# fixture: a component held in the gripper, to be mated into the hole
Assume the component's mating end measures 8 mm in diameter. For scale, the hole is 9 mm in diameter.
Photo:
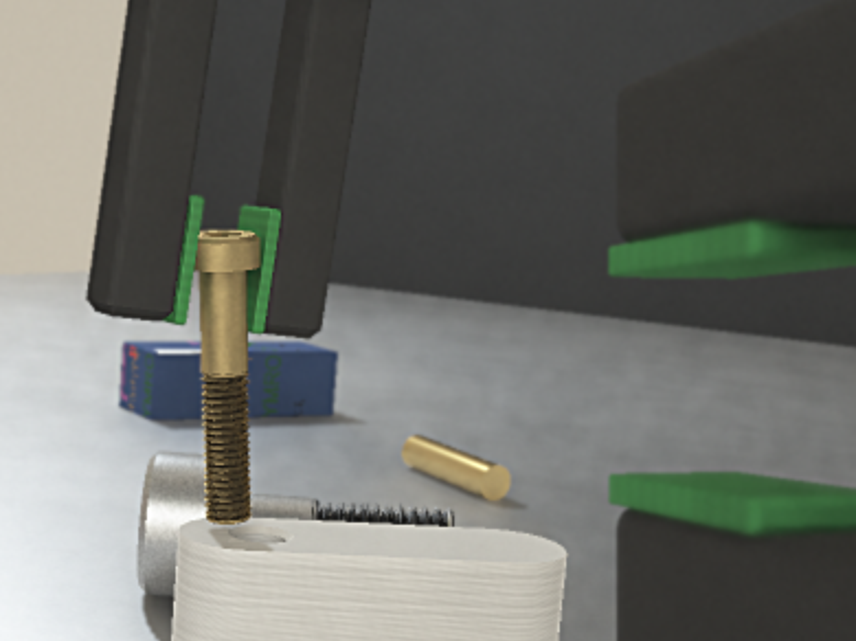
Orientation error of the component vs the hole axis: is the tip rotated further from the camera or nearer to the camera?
further
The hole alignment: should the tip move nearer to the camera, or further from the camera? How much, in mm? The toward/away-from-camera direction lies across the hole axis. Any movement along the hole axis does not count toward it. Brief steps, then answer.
Tip at (228, 517), hole at (261, 534)
Gap along the axis ≈ 1.9 mm
Pushed straight in, it lands at (227, 528)
Its miss has a component of 3.3 px further from the camera
Scale that way ≈ 1.49 px/mm
Offset = 3.3 / 1.49 = 2.2 mm
Answer: nearer, 2.2 mm
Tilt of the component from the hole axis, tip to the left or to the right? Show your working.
Tip at (228, 517)
30 mm back along its center line: (224, 343)
If it were straight, that would be at (240, 341)
The difference has a component of 15.8 px to the left
At about 6.06 px/mm, that's 15.8 / 6.06 = 2.6 mm
Its rear end leans asin(2.6 / 30) = 5° that way, so its tip points to the right
Answer: right
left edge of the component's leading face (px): (205, 518)
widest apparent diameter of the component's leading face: 45 px
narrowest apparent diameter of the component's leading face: 14 px
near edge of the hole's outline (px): (261, 541)
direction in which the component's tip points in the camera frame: [0.01, 0.98, 0.21]
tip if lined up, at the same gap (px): (261, 523)
